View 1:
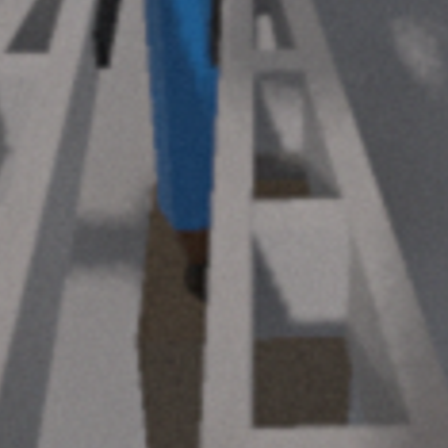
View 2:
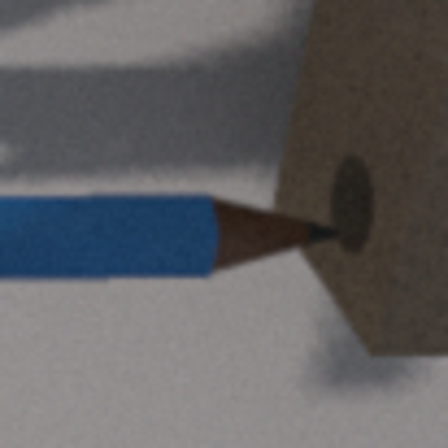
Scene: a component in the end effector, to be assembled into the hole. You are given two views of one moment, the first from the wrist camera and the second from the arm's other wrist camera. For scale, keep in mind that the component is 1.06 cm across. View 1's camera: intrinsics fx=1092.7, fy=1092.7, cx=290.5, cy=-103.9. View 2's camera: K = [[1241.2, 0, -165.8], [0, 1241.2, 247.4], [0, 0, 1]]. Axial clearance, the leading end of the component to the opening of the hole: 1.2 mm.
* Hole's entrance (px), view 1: (218, 274)
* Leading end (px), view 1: (197, 272)
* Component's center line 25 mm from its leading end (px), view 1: (191, 155)
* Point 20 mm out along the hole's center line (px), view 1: (215, 183)
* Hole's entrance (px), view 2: (351, 204)
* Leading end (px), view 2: (336, 232)
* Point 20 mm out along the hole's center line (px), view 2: (170, 207)
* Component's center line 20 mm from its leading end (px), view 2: (156, 235)
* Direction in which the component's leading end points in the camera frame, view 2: [1.00, -0.02, 0.02]
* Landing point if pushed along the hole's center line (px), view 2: (346, 232)
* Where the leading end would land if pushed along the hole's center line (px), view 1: (197, 277)
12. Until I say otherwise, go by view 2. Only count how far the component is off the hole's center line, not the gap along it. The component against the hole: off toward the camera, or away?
away
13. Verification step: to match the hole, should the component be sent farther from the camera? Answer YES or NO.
NO
